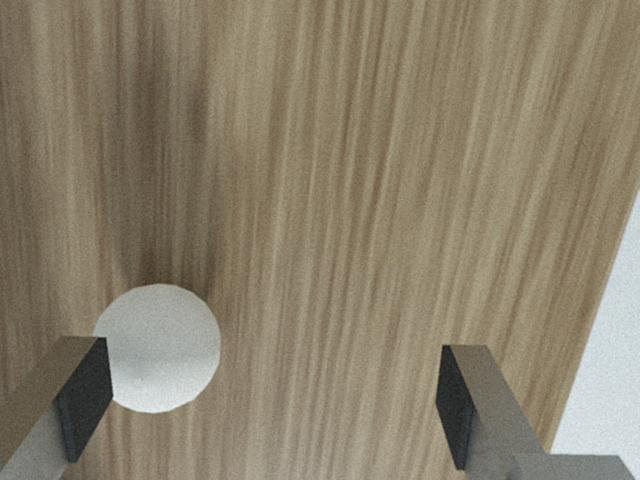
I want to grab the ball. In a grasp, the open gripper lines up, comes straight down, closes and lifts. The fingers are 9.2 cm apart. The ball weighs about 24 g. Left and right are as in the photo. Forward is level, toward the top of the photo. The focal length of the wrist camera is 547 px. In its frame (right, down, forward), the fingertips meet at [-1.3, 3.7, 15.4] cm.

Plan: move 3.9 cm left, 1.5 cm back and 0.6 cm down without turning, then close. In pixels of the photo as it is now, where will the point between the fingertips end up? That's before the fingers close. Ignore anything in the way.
[147, 401]

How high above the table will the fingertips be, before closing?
4.6 cm

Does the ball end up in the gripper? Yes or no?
No
